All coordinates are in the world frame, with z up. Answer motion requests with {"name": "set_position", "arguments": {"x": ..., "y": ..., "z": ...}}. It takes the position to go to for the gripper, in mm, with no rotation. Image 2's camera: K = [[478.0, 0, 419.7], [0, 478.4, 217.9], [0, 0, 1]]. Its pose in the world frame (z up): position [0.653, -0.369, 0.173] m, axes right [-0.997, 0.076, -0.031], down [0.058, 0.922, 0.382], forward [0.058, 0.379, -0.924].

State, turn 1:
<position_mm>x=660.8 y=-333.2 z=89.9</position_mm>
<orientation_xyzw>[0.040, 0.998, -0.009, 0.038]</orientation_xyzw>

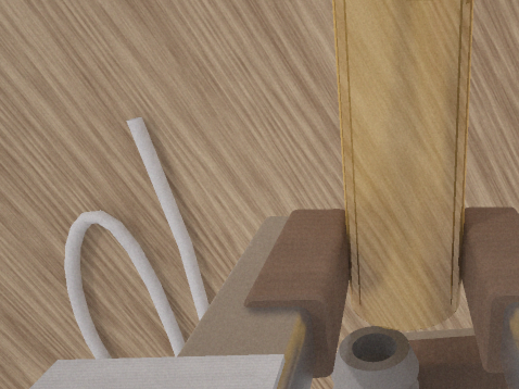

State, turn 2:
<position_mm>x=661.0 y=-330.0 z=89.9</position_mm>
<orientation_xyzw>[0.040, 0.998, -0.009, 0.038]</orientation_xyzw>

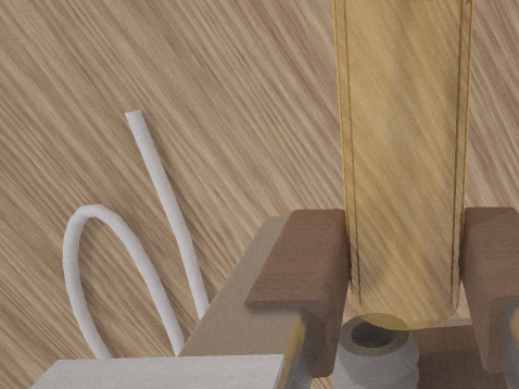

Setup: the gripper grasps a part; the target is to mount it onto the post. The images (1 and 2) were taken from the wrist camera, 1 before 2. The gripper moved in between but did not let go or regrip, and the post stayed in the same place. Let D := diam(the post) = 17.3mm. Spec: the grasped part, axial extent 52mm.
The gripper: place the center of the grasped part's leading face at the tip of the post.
{"name": "set_position", "arguments": {"x": 667.3, "y": -324.8, "z": 93.5}}

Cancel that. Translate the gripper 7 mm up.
{"name": "set_position", "arguments": {"x": 661.0, "y": -330.0, "z": 96.9}}

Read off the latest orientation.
[0.040, 0.998, -0.009, 0.038]
